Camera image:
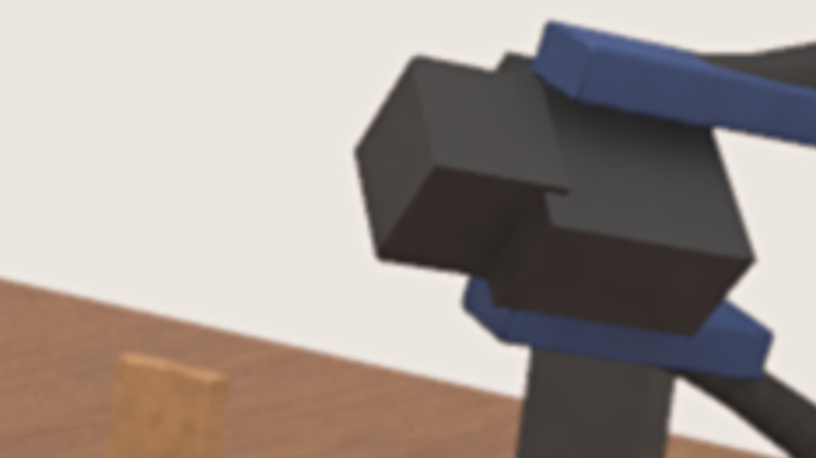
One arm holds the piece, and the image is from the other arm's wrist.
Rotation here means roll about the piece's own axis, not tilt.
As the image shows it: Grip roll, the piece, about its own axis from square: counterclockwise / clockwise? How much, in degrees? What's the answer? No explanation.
Clockwise, 32°
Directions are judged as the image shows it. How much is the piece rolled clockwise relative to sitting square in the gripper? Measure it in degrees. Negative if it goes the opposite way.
32
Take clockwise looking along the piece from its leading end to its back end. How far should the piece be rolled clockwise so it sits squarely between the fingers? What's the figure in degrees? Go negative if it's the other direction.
-32
